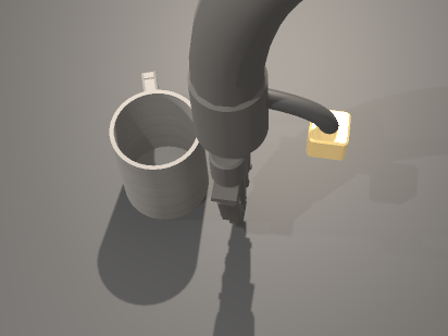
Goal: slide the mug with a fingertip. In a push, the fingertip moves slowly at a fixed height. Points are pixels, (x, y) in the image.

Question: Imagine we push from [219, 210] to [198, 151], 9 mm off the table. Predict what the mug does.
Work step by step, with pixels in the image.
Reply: In the image, it goes mostly up.
The center of mass is at [161, 153]. Projected to the push's height, it's at [165, 170].
The push's line passes right of the center of mass.
Pushing up, right of the center of mass, turns it counterclockwise.
Answer: It slides, and turns counterclockwise by about 45° (seen from above).
